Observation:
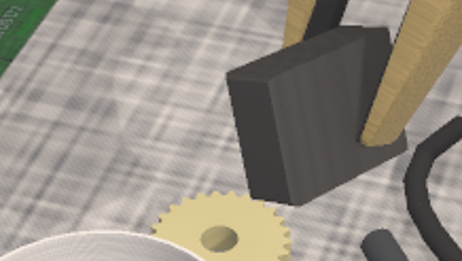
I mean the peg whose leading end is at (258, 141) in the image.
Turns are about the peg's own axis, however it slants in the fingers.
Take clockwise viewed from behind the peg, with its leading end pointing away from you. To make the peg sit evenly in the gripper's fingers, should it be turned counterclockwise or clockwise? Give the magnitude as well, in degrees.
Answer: 24 degrees counterclockwise
